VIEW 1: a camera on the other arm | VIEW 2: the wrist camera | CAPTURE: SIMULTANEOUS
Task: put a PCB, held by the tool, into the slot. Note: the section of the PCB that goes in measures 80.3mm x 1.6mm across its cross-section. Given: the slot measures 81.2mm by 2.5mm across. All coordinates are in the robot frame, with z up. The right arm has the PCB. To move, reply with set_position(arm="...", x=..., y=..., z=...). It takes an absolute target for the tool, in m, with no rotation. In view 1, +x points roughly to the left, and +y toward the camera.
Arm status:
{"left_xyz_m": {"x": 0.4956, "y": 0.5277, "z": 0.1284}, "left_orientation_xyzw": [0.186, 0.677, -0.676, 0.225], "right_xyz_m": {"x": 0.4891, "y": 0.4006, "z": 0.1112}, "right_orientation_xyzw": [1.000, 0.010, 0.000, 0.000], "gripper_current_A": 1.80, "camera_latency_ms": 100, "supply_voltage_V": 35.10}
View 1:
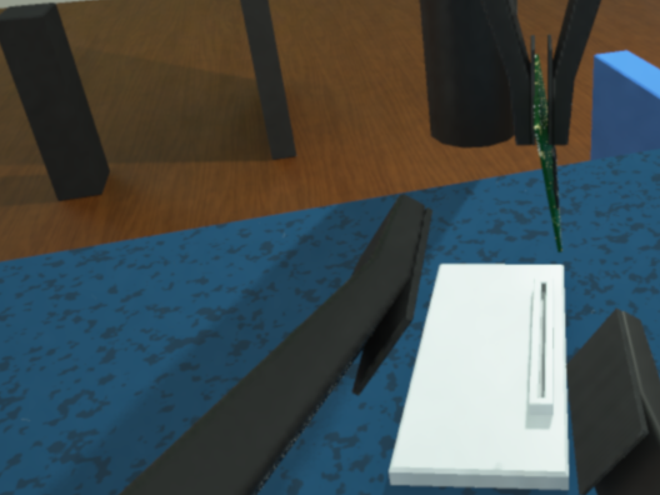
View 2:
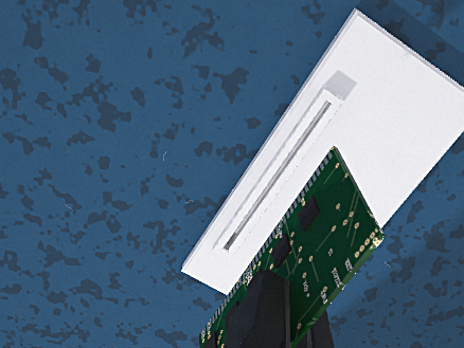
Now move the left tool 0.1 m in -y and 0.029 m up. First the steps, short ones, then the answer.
Now at {"x": 0.4956, "y": 0.5277, "z": 0.1284}
Move by {"x": 0.0000, "y": -0.1000, "z": 0.0290}
x: 0.4956 + 0.0000 = 0.4956
y: 0.5277 - 0.1000 = 0.4277
z: 0.1284 + 0.0290 = 0.1574
Answer: set_position(arm="left", x=0.4956, y=0.4277, z=0.1574)
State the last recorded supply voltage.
35.10 V
